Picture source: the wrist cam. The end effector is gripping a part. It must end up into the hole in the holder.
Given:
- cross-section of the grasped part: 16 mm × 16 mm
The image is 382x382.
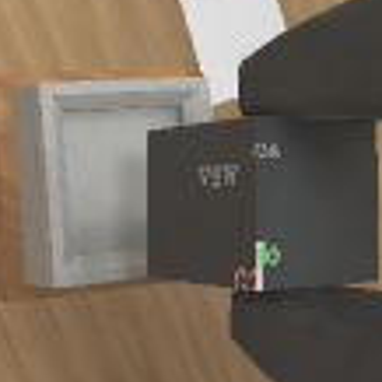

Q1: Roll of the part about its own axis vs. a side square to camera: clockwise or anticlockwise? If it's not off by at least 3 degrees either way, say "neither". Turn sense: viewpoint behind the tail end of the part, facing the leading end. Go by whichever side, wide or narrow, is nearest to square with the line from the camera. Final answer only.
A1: neither
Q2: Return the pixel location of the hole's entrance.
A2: (136, 178)
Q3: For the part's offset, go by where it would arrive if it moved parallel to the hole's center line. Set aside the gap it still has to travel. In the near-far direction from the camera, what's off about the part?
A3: It's too far from the camera.
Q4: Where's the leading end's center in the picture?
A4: (207, 203)
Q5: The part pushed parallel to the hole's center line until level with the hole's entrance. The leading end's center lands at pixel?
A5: (162, 203)
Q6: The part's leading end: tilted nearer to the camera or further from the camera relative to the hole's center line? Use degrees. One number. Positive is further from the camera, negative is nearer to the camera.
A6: 0
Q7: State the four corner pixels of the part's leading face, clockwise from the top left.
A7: (146, 130), (261, 133), (262, 271), (147, 277)
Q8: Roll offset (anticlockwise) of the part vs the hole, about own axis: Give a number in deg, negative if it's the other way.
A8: -4
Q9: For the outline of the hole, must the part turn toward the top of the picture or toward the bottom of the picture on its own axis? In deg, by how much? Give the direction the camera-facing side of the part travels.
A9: 4 degrees down
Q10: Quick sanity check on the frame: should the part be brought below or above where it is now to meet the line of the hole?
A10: Above
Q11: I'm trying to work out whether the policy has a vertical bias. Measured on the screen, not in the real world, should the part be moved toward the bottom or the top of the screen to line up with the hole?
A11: Top
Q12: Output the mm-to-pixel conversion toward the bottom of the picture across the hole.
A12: 8.3
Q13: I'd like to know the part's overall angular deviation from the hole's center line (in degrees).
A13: 0
